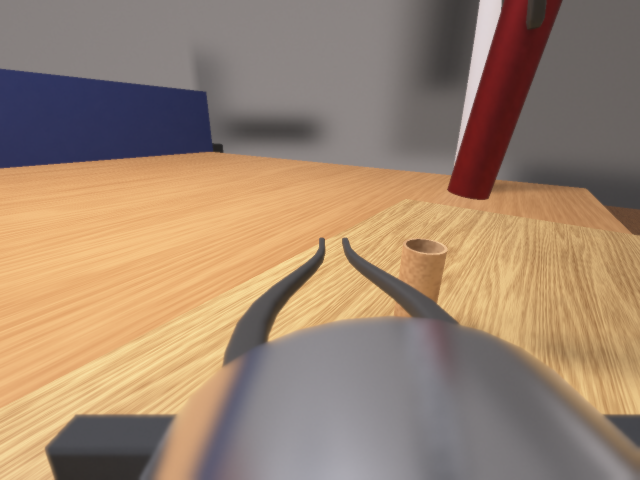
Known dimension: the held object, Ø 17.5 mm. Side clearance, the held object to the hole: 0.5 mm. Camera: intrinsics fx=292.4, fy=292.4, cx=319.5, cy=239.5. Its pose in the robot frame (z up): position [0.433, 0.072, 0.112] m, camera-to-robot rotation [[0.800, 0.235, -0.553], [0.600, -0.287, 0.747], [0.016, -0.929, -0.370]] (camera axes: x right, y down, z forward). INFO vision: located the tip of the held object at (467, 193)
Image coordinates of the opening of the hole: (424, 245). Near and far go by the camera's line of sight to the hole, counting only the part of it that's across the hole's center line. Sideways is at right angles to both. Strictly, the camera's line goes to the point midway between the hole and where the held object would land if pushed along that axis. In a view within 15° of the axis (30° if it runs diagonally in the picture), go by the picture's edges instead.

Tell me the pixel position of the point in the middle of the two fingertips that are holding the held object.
(518, 36)
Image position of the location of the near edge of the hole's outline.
(422, 252)
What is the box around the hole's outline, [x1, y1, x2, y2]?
[406, 239, 444, 253]
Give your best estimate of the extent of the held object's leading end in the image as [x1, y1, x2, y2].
[447, 187, 488, 199]
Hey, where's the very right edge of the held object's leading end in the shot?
(488, 197)
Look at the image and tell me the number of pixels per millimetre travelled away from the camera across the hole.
0.7
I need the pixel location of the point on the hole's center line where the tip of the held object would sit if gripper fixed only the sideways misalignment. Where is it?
(433, 190)
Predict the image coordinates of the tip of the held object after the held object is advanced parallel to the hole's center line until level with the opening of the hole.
(455, 251)
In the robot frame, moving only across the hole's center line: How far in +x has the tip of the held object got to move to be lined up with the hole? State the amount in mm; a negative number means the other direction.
-14.0
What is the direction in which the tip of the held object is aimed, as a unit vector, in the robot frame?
[-0.12, 0.02, -0.99]
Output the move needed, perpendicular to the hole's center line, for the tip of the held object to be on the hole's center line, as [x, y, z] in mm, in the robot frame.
[-14.0, -3.1, 0.0]
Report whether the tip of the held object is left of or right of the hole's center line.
right
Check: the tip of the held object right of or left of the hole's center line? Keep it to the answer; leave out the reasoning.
right
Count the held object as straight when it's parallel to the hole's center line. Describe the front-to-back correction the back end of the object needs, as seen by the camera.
Leaning away from the camera
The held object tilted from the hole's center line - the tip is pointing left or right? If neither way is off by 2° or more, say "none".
left
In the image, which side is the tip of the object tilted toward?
Left
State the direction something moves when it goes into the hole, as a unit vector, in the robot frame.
[0.00, 0.00, -1.00]
